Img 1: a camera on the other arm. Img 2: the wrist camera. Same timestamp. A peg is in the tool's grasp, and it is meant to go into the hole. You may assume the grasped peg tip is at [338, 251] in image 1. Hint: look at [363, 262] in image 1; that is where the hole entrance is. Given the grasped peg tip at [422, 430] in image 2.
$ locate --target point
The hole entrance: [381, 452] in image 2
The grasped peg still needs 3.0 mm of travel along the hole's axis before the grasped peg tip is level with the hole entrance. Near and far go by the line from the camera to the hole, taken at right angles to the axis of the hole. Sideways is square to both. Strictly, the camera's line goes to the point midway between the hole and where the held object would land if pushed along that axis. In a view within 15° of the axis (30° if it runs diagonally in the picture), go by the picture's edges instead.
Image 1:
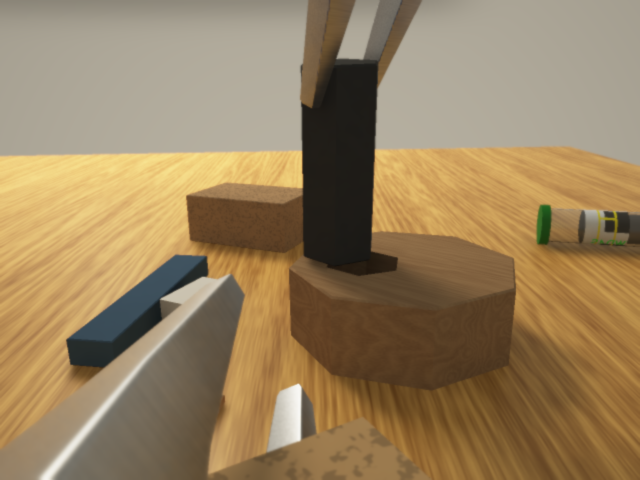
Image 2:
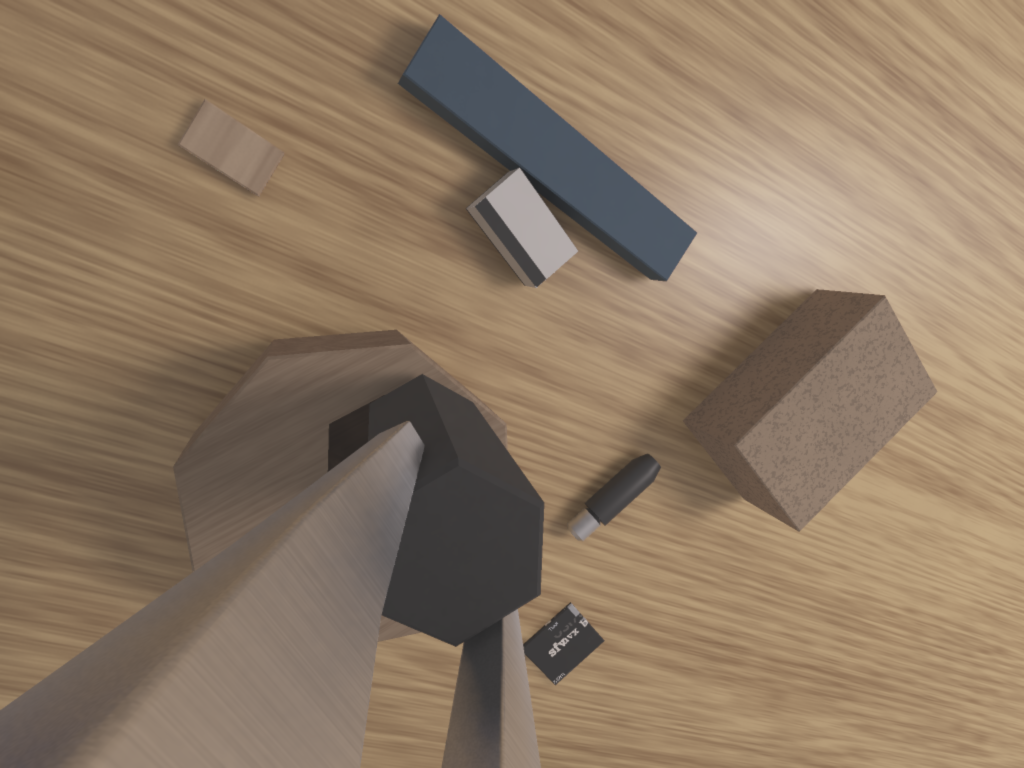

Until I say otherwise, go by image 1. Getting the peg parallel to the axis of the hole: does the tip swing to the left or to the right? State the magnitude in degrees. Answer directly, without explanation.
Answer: right, 1°
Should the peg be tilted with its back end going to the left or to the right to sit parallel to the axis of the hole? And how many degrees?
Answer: left, 1°
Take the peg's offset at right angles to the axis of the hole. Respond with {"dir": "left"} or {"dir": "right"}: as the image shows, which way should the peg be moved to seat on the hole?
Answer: {"dir": "right"}
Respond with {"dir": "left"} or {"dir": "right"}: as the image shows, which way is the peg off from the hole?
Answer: {"dir": "left"}
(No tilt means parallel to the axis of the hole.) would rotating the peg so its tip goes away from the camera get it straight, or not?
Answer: no
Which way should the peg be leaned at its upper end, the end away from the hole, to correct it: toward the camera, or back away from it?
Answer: Back away from it
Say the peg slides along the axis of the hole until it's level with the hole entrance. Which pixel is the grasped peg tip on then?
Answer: [338, 256]
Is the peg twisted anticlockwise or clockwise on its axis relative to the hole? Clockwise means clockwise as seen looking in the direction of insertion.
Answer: anticlockwise
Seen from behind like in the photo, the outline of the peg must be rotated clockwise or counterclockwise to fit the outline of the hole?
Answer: clockwise
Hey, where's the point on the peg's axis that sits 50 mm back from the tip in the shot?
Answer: [339, 163]
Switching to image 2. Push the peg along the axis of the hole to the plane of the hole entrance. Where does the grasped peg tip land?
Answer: [420, 428]
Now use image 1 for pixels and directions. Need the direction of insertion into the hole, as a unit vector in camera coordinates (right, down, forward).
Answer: [0.02, 0.95, 0.30]
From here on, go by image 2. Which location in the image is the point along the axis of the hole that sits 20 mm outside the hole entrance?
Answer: [388, 471]
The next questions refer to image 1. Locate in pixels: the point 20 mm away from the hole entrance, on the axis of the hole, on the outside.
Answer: [363, 226]
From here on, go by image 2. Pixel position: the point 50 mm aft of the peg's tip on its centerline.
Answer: [434, 476]
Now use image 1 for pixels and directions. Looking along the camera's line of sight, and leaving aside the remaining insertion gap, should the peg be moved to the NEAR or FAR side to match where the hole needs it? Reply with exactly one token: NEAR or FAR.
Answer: NEAR
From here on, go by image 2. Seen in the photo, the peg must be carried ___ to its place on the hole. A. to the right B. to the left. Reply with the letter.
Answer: B
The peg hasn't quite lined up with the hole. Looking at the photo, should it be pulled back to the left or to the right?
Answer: It should be pulled back to the left.
